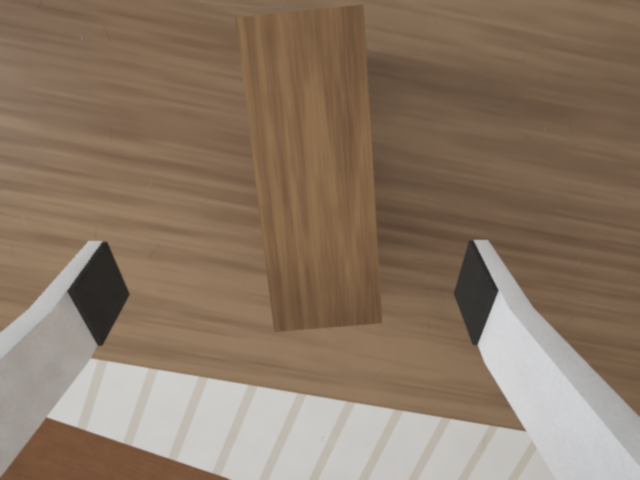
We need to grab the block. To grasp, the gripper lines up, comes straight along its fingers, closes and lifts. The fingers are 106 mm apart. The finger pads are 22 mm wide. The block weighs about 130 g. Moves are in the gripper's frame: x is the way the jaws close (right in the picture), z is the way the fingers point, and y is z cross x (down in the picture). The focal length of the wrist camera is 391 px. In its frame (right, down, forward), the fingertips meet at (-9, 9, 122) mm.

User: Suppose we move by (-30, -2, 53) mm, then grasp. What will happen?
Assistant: A finger hits the block on the way in.
